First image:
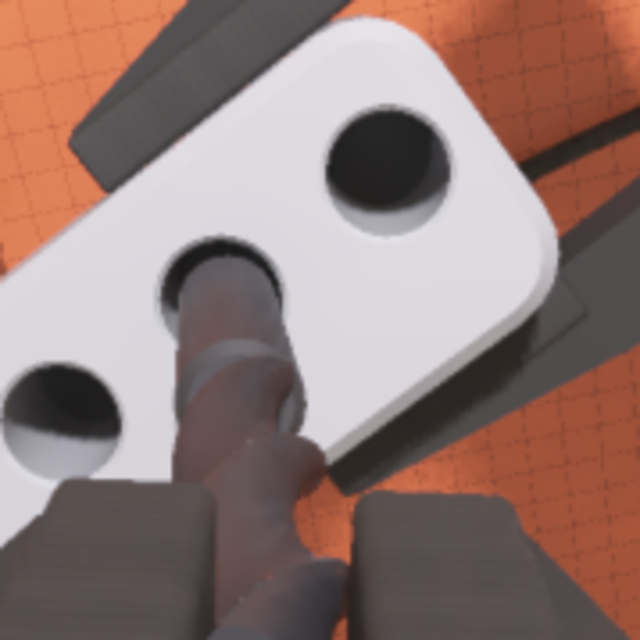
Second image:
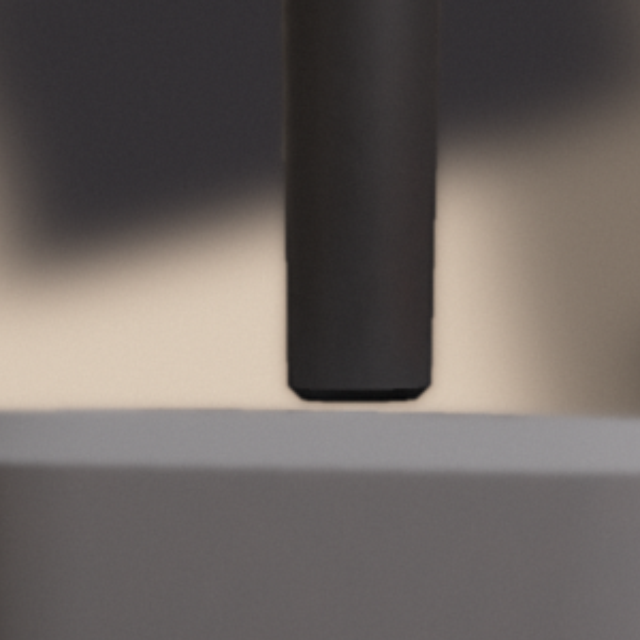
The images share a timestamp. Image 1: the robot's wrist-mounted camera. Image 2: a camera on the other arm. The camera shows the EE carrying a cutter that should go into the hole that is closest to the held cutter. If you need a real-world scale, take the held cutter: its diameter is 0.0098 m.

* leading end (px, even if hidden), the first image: [227, 304]
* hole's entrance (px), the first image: [221, 302]
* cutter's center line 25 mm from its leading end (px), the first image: [233, 348]
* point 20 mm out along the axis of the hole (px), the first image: [210, 340]
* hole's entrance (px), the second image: [364, 411]
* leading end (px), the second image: [359, 400]
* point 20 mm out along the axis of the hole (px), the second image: [373, 96]
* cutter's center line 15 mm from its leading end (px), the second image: [360, 161]
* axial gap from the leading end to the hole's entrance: 0.7 mm
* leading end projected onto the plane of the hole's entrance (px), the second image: [358, 411]
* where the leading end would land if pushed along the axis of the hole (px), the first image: [227, 302]

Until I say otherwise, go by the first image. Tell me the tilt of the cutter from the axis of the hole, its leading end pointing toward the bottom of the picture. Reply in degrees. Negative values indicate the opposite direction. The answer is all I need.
1

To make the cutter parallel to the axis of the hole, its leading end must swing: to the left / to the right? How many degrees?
4° right

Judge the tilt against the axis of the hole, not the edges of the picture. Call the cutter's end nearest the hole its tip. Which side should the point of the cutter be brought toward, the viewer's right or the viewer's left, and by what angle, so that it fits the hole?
The viewer's right, 4°

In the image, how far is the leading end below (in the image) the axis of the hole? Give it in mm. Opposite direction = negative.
0.0

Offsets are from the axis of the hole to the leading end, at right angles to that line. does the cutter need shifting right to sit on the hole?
no

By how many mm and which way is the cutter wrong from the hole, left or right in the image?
0.7 mm right
